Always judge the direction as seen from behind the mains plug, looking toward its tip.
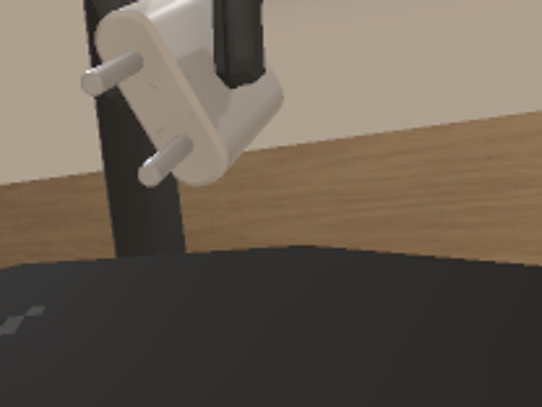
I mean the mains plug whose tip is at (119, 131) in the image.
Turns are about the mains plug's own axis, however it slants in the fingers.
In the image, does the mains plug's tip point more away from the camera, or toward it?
toward
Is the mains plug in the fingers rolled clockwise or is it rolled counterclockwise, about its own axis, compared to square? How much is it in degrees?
clockwise, 17°
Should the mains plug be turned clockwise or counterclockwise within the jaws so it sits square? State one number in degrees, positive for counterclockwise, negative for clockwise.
+17
